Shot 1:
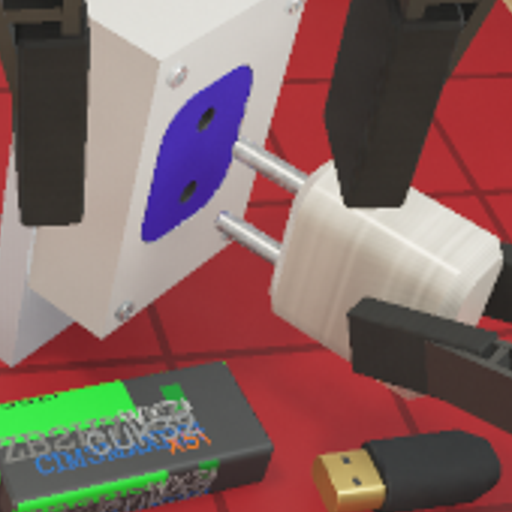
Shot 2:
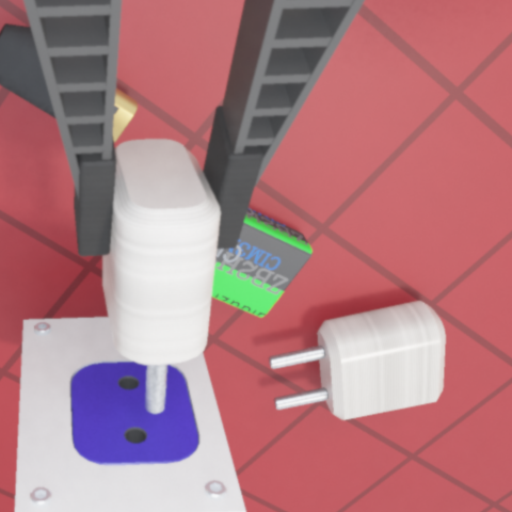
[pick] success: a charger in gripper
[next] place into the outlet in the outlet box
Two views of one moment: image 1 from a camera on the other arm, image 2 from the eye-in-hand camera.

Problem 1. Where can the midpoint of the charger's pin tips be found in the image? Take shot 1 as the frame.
[227, 183]
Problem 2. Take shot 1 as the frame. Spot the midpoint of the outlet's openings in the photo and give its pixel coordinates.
[196, 156]
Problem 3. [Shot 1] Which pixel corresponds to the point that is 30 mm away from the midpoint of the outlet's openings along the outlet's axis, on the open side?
[317, 233]
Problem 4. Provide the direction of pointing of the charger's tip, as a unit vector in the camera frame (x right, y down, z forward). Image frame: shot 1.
[-0.75, -0.53, 0.40]
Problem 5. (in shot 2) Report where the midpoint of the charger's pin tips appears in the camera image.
[148, 380]
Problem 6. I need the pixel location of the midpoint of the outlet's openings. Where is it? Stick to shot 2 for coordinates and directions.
[132, 407]
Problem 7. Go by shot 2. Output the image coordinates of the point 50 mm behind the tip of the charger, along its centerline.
[157, 191]
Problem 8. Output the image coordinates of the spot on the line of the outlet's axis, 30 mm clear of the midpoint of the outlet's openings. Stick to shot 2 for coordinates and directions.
[135, 308]
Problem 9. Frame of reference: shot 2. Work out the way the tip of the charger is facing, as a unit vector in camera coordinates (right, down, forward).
[0.01, 0.81, 0.59]
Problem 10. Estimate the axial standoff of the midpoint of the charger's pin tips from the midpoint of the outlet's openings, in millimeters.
10.1 mm
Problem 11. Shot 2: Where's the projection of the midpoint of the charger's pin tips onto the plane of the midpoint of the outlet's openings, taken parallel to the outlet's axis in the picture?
[146, 412]
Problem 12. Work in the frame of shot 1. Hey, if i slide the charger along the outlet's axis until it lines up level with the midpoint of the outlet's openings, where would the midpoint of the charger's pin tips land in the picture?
[187, 157]
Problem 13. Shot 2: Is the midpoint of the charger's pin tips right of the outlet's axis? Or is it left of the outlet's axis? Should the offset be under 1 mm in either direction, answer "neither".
Right
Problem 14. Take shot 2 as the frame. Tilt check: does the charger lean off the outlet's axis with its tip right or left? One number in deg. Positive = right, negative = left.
0
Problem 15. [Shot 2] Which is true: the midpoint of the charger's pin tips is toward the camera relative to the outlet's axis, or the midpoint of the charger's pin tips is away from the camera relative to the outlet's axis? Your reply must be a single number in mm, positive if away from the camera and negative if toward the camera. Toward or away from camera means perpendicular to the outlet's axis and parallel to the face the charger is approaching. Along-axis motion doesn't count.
-1.2
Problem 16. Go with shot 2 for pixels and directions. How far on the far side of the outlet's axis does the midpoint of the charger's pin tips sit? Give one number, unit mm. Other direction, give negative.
-1.2
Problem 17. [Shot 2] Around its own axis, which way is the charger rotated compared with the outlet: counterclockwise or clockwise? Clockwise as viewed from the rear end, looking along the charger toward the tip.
Counterclockwise
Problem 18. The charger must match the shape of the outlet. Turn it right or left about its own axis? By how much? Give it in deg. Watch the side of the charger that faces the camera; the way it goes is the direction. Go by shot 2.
Left, 2°
